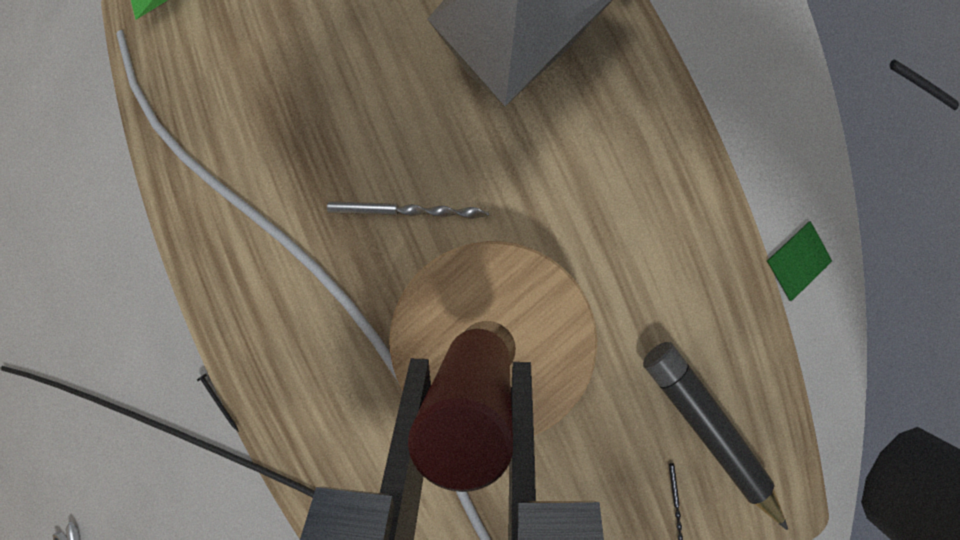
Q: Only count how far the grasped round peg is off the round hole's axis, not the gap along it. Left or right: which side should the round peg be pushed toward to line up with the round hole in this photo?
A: right

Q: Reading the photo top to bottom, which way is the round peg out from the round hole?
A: Toward the top

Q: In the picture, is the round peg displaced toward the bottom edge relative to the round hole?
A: No

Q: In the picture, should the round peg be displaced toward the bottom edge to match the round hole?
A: Yes
